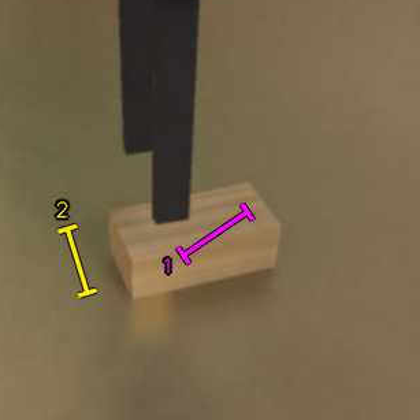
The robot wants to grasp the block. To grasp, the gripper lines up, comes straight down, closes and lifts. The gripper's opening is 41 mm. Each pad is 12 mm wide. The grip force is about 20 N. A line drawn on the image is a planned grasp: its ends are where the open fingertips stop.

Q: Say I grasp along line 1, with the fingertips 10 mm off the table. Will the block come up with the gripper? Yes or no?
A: No
